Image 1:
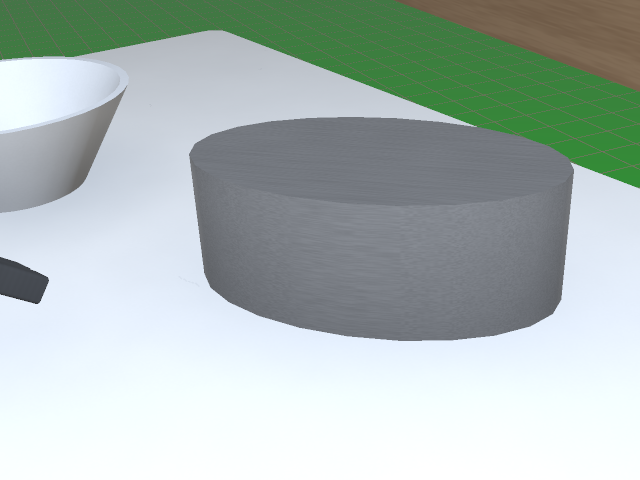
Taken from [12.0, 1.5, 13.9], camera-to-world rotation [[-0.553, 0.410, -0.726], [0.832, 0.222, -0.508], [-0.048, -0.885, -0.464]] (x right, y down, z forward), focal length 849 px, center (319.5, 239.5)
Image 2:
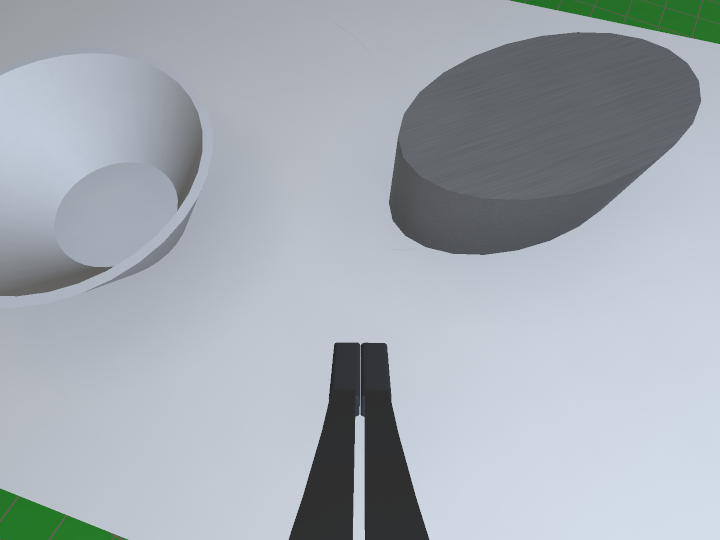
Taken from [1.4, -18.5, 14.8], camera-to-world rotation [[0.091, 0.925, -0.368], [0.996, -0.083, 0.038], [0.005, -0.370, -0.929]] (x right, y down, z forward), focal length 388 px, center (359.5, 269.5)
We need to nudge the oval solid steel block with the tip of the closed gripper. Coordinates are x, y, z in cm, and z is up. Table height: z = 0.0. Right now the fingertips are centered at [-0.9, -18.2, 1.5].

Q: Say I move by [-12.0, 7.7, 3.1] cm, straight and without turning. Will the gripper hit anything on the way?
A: Yes

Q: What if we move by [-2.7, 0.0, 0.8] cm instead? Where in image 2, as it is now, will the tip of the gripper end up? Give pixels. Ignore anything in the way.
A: [353, 270]
